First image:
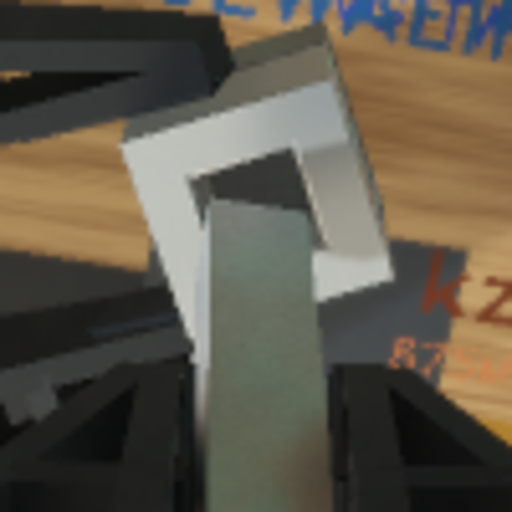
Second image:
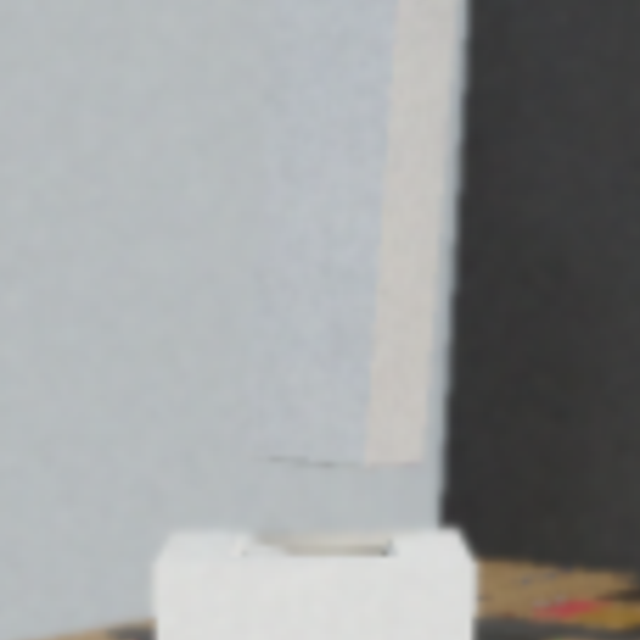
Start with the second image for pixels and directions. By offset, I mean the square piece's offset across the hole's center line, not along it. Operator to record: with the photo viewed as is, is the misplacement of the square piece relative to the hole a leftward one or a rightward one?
Rightward

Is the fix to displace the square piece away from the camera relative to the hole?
Yes

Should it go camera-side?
No.

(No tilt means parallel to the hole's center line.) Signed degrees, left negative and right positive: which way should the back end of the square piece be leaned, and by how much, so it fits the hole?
-4°
